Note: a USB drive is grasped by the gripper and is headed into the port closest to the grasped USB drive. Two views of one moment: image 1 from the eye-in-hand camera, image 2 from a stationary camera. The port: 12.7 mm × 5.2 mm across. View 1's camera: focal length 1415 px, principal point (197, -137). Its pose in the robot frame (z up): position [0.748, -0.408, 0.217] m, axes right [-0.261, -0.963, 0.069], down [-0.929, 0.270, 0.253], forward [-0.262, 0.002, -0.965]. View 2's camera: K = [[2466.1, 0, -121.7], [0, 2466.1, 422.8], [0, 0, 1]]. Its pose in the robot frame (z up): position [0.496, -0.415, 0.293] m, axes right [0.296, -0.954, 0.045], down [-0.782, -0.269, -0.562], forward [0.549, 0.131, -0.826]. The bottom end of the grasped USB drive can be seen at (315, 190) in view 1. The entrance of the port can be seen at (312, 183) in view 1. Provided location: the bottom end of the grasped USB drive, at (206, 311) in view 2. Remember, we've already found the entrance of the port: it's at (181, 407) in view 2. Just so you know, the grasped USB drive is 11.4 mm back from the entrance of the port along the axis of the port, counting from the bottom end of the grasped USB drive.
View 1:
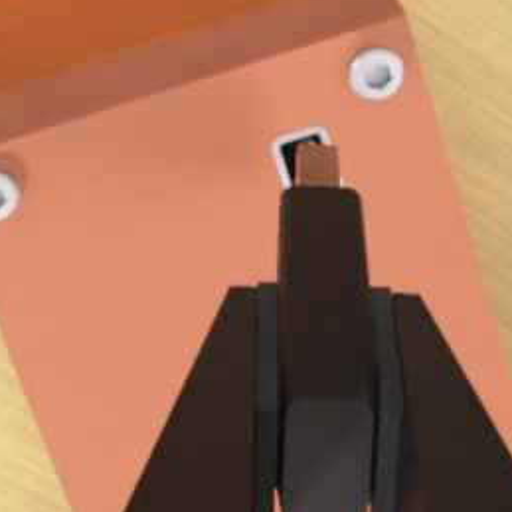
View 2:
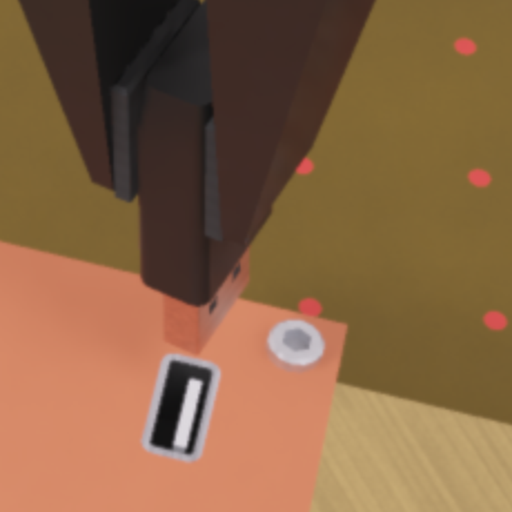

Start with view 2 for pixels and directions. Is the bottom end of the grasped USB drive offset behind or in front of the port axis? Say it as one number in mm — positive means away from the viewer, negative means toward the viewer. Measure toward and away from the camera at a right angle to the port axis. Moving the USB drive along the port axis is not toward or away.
5.4

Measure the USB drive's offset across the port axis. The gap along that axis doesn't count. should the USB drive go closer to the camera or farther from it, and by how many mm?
closer to the camera, 5.4 mm

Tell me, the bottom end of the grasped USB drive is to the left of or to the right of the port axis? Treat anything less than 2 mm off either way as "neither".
neither

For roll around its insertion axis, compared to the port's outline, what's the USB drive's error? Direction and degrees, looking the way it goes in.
Clockwise 18°

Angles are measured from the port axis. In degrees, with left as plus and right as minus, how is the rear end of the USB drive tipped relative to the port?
+8°

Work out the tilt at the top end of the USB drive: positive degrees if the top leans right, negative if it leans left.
-8°
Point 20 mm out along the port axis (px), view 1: (340, 271)
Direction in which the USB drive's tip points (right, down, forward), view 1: [0.06, -0.33, 0.94]
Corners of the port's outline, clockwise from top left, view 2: (170, 358), (213, 369), (192, 456), (148, 445)
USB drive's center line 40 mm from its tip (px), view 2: (208, 69)
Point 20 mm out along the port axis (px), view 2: (208, 302)
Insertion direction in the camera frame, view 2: [-0.05, 0.56, 0.83]
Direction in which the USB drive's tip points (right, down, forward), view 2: [0.10, 0.56, 0.82]
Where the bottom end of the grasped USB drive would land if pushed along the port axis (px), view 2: (191, 370)
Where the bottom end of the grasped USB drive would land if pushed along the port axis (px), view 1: (301, 144)

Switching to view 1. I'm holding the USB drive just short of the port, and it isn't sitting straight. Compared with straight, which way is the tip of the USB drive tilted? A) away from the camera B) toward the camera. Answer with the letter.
B

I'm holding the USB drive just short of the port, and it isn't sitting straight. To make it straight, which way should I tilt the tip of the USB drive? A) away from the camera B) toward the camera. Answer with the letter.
A
